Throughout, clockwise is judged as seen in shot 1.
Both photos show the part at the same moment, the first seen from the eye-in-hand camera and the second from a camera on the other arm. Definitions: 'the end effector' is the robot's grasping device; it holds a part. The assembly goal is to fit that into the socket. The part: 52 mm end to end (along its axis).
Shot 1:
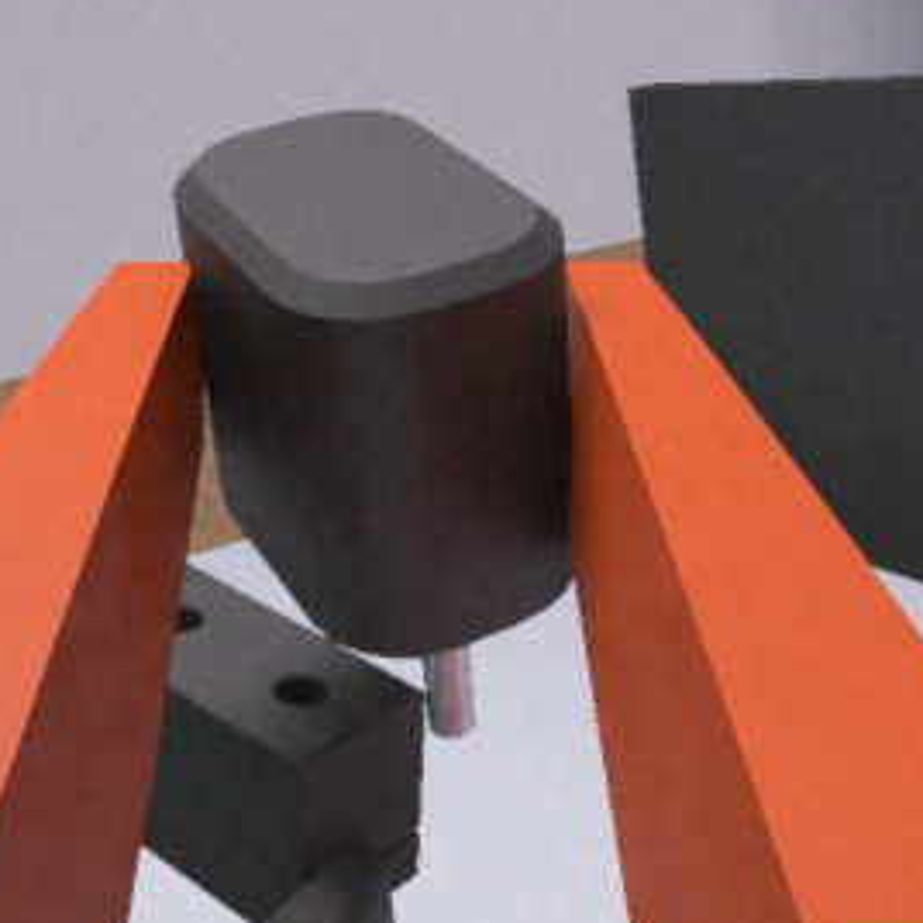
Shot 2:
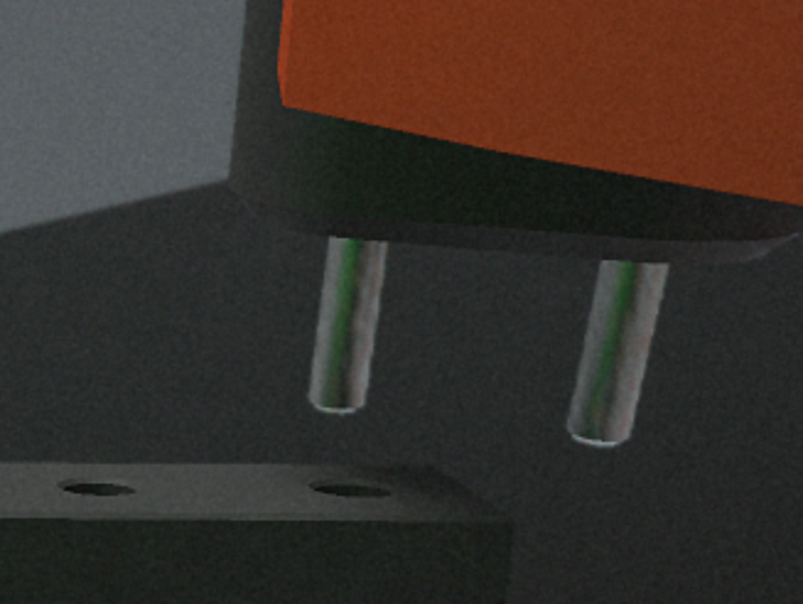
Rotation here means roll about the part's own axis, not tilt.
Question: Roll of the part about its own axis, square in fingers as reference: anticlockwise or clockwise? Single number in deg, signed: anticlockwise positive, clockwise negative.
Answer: +26
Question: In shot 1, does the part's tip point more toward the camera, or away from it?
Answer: away
